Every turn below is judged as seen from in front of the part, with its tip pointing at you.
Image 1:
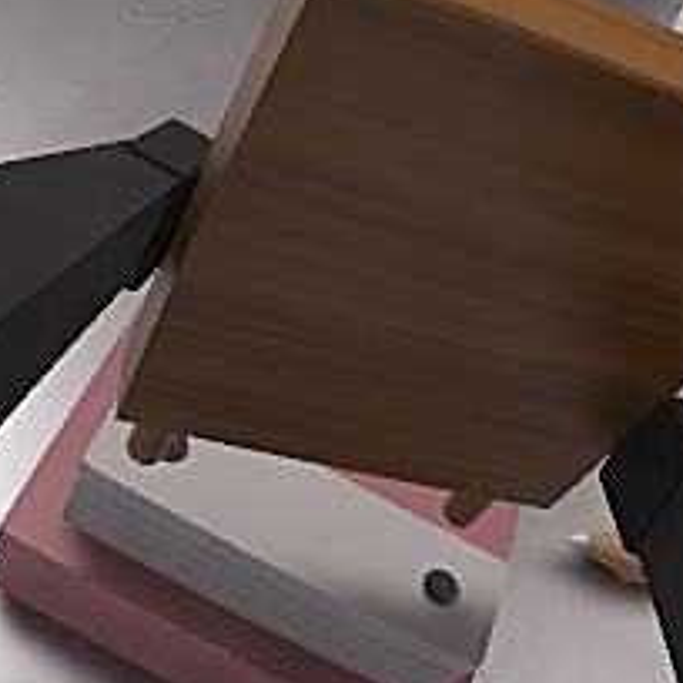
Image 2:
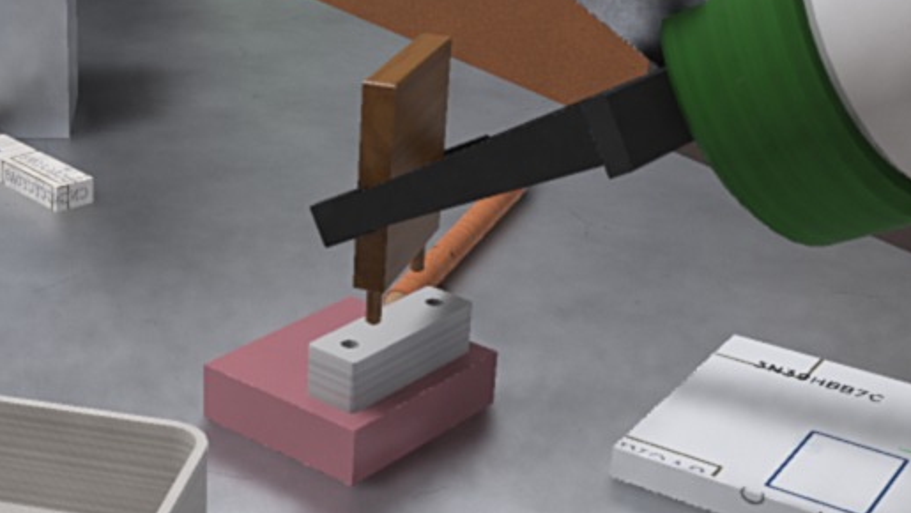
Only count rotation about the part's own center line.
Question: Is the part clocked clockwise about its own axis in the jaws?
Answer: Yes
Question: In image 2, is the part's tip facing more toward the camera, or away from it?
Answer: Away
